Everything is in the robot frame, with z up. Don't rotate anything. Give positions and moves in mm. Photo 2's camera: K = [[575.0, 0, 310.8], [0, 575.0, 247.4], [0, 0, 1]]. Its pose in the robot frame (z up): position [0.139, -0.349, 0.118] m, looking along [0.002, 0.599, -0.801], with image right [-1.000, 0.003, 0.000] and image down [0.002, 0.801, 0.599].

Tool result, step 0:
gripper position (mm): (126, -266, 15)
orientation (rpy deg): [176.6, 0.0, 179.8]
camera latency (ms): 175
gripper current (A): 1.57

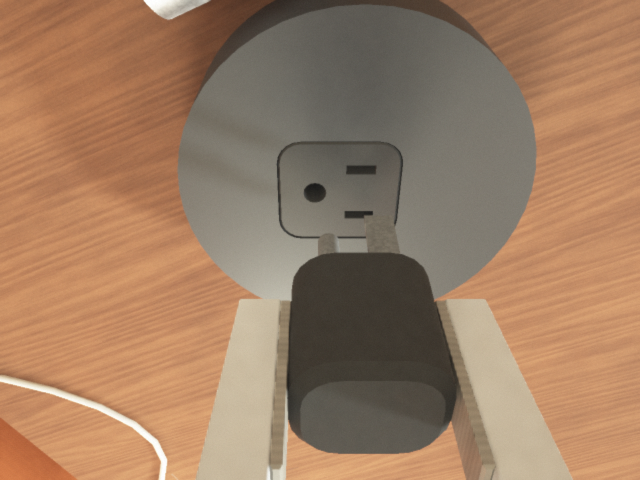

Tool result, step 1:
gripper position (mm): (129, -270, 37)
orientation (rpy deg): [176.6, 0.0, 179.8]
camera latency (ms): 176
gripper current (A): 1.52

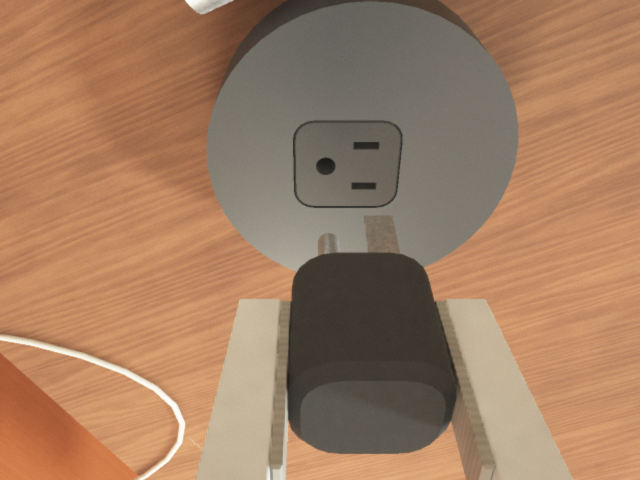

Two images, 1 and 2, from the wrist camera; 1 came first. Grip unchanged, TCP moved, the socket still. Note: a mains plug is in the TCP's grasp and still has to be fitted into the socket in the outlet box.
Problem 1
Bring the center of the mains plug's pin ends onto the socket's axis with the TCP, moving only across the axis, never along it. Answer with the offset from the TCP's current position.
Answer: (0, 0, 0)
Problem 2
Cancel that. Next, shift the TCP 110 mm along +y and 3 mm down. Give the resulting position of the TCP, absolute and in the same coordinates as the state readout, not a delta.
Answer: (129, -160, 34)
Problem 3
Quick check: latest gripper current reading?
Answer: 1.52 A
